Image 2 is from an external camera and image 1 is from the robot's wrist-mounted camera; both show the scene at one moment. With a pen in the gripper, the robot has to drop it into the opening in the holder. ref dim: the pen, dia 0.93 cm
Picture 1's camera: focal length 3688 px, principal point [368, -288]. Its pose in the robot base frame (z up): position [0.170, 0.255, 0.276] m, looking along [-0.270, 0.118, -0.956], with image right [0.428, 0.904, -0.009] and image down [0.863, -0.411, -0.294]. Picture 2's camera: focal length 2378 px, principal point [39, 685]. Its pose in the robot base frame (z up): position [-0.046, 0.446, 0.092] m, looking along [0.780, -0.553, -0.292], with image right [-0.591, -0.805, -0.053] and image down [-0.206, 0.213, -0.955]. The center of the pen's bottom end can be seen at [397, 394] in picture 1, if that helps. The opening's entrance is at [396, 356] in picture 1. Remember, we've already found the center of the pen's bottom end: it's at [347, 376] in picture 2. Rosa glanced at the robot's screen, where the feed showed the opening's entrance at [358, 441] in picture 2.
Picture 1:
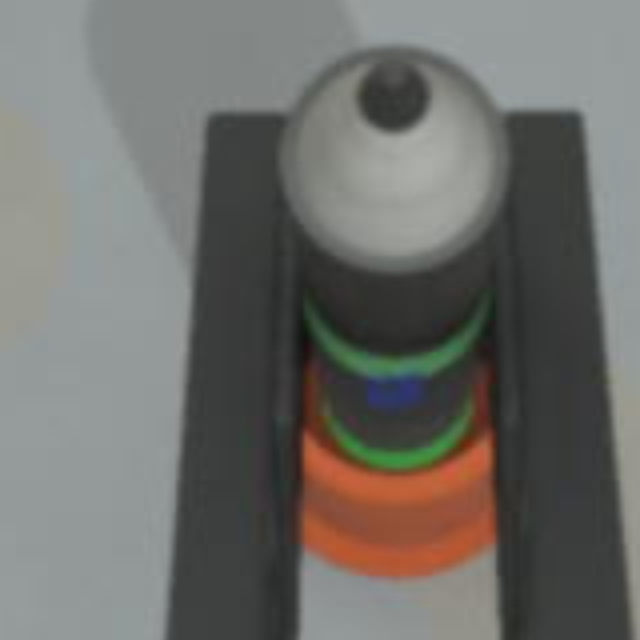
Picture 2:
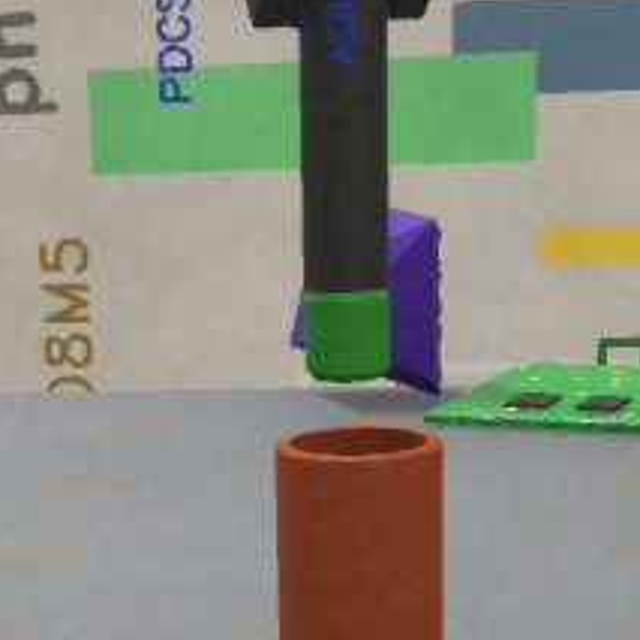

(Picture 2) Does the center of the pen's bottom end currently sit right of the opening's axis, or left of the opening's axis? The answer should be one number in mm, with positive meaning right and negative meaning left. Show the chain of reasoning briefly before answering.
Leading end at [347, 376], opening at [358, 441]
Gap along the axis ≈ 6.6 mm
Pushed straight in, it lands at [348, 436]
Its miss has a component of 9.6 px left
Scale that way ≈ 9.15 px/mm
Offset = 9.6 / 9.15 = 1.0 mm
Final answer: -1.0
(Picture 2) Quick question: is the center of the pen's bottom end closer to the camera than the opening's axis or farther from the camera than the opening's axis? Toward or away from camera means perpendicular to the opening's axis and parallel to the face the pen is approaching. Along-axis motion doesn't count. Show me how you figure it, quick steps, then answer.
Leading end at [347, 376], opening at [358, 441]
Gap along the axis ≈ 6.6 mm
Pushed straight in, it lands at [348, 436]
Its miss has a component of 5.4 px farther from the camera
Scale that way ≈ 1.81 px/mm
Offset = 5.4 / 1.81 = 3.0 mm
Final answer: farther
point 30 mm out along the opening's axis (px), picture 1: [395, 288]
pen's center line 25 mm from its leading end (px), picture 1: [396, 341]
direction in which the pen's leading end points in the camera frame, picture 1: [0.01, 0.29, 0.96]
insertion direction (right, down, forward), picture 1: [0.01, 0.29, 0.96]
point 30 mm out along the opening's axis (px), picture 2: [354, 161]
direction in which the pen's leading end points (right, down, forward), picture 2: [0.05, 0.96, 0.29]
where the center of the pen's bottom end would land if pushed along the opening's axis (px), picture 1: [397, 406]
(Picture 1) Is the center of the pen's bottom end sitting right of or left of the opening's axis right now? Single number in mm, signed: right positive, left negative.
0.1
